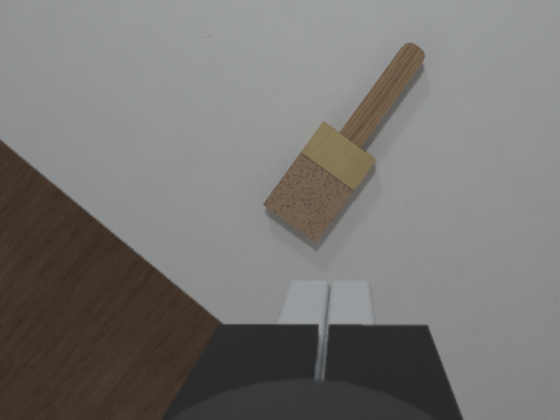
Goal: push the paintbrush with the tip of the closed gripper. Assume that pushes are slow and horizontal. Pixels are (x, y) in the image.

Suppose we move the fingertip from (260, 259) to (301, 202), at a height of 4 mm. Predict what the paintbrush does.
It slides along with almost no turn.
